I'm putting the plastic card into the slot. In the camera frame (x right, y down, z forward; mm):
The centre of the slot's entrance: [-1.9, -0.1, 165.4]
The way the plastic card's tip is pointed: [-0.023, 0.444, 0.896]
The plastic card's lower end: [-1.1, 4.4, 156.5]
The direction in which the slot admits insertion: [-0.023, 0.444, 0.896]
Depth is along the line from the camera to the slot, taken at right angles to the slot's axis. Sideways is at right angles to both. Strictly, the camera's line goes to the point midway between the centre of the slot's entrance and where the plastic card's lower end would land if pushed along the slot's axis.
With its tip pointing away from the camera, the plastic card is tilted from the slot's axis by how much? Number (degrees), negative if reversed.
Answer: 0

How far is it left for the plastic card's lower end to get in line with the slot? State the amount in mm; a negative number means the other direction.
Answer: 0.8

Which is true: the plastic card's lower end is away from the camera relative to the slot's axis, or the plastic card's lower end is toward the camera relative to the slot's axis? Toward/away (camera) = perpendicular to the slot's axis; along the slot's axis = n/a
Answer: Toward

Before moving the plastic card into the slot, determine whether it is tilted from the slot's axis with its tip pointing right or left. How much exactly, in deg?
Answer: 0 degrees
